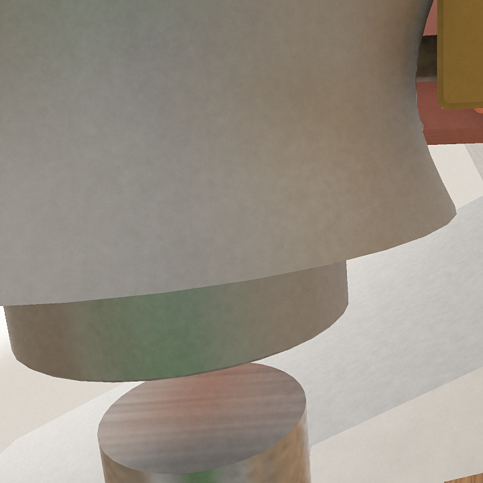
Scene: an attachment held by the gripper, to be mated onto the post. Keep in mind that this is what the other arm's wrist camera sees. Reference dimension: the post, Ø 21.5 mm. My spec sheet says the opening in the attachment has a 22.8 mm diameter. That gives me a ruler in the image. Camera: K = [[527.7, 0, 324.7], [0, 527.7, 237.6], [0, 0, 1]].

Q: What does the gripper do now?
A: It's lined up and straight, so push it straight on.
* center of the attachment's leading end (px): (192, 310)
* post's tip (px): (205, 407)
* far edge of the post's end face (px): (200, 364)
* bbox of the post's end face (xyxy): [97, 361, 305, 473]
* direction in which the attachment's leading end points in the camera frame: [0.07, 0.98, 0.20]
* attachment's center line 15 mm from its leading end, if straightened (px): (175, 161)
